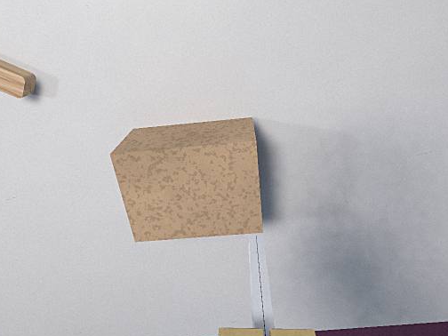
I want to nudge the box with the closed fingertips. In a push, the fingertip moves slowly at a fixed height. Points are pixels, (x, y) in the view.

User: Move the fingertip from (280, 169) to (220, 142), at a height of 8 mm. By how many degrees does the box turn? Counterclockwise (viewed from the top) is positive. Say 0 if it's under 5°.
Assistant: 19

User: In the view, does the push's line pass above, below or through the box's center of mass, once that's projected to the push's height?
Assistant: Above it

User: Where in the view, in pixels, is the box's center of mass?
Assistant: (195, 178)

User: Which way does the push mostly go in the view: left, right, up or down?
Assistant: left
